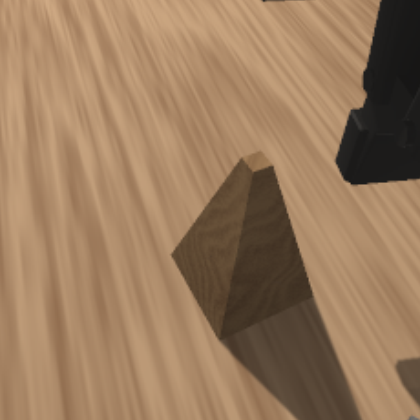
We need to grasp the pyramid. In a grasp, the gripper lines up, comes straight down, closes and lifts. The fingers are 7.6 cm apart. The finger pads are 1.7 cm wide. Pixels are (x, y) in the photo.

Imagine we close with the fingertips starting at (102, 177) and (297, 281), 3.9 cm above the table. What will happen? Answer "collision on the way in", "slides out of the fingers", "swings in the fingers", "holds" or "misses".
slides out of the fingers
